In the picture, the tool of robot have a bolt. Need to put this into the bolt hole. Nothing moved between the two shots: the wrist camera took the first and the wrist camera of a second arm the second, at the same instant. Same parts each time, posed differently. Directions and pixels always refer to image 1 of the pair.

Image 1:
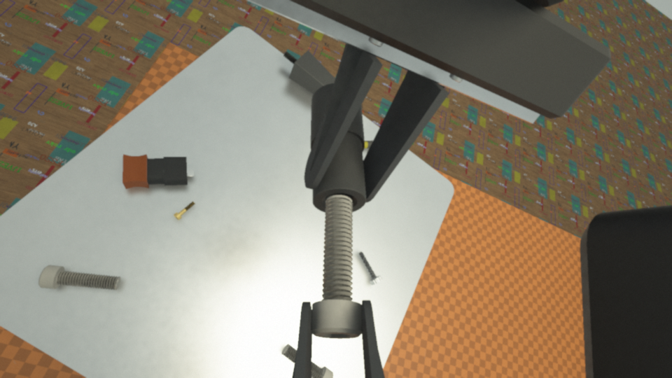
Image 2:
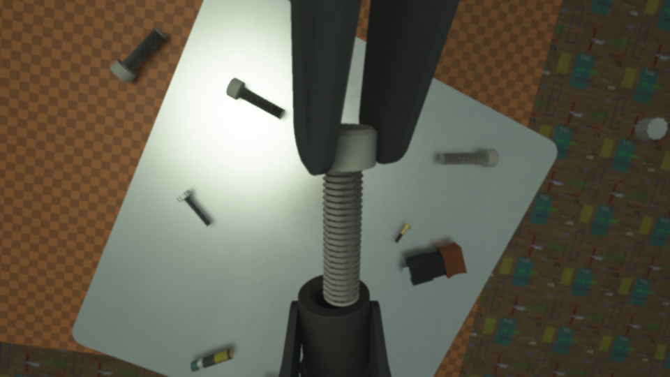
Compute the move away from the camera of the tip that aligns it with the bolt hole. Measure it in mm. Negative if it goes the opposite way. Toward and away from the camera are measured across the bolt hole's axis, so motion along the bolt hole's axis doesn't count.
+6
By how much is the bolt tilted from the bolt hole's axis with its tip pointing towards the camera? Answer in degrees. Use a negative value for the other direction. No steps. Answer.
-0.1
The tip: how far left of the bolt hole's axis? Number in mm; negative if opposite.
0
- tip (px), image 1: (339, 201)
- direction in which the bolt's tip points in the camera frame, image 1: [0.02, -0.85, 0.52]

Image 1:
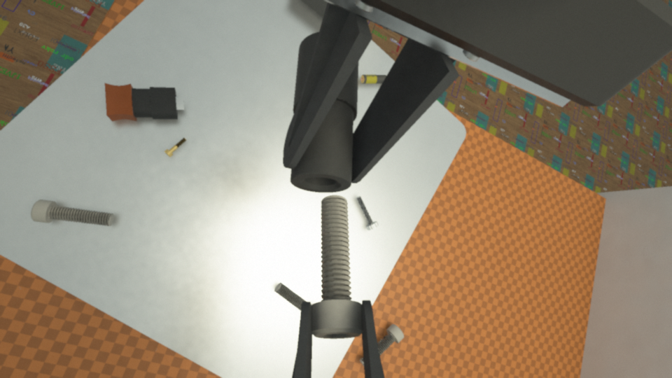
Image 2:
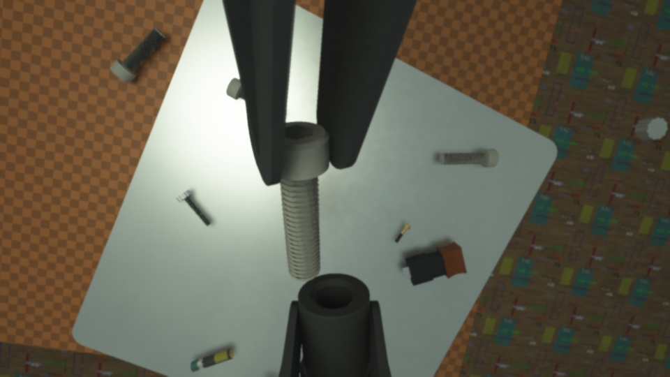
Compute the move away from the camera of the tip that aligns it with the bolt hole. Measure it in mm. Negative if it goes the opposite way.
-13
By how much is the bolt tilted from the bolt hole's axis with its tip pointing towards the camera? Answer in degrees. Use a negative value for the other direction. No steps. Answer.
-13.9
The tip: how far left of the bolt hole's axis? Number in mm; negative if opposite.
-6
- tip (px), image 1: (334, 201)
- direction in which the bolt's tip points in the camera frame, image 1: [-0.02, -0.85, 0.52]

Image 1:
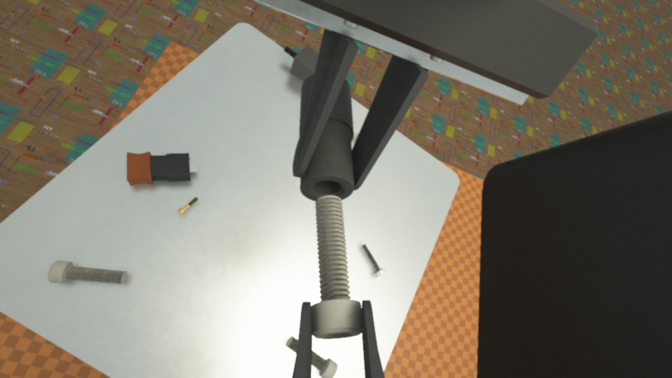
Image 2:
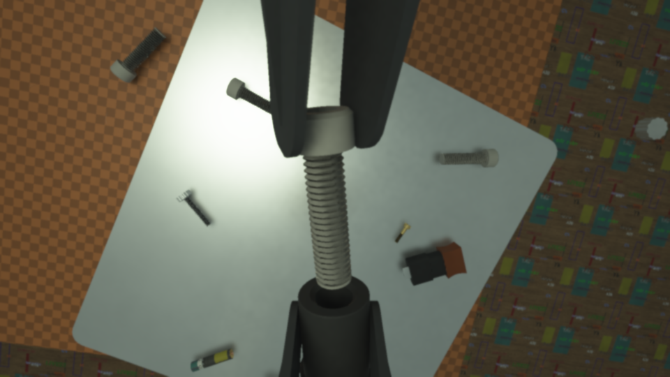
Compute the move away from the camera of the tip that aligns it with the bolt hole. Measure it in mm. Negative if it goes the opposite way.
+3
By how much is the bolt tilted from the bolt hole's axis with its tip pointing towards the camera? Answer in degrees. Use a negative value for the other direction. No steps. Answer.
-0.8
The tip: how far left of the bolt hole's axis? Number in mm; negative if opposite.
-1
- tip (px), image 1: (328, 201)
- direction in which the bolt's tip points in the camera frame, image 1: [-0.07, -0.85, 0.52]
